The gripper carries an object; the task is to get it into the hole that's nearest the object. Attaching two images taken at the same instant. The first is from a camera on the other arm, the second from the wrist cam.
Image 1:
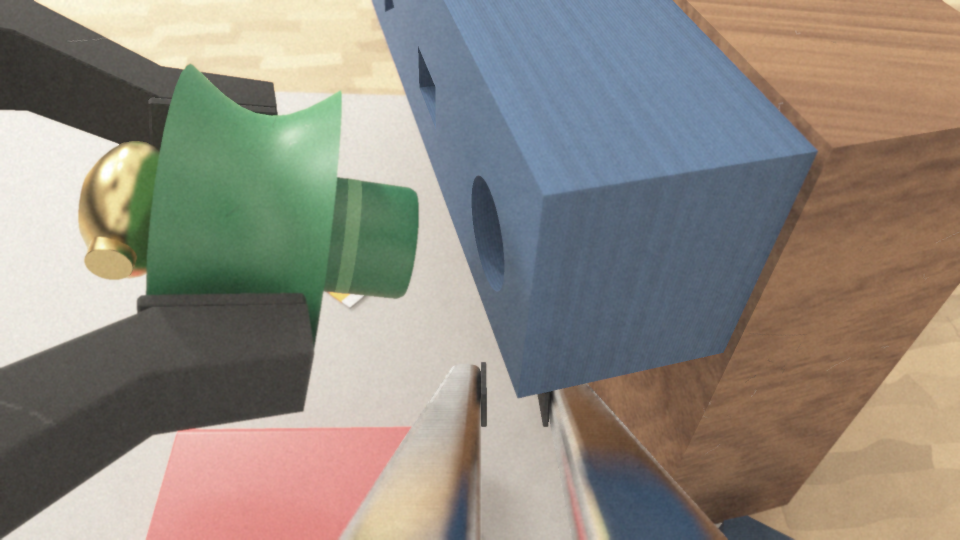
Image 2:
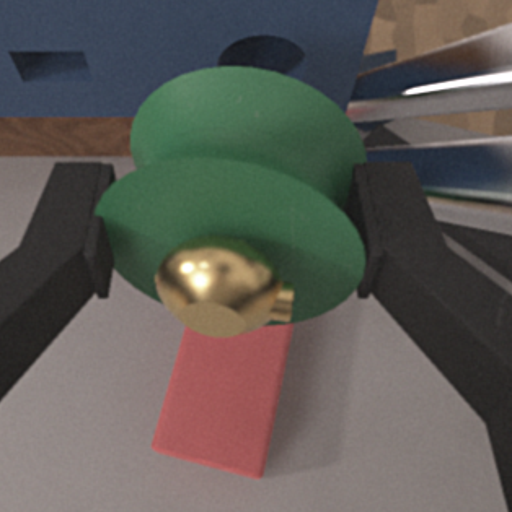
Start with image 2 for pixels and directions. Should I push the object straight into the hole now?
No. Swing the object's tail end 9 degrees right and 14 degrees farther from the camera, pivoting on its tip. Shift the object 0.002 m right and 0.001 m closer to the camera. Then guide it straight in.
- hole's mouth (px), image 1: x=486, y=233
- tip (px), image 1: x=407, y=243
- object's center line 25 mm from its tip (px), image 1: x=259, y=225
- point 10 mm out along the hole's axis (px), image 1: x=431, y=243
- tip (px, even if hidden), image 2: x=255, y=119
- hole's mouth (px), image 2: x=261, y=67
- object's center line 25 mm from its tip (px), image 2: x=237, y=203
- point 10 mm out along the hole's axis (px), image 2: x=262, y=102
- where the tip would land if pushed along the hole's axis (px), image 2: x=254, y=69
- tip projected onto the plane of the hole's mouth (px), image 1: x=484, y=230
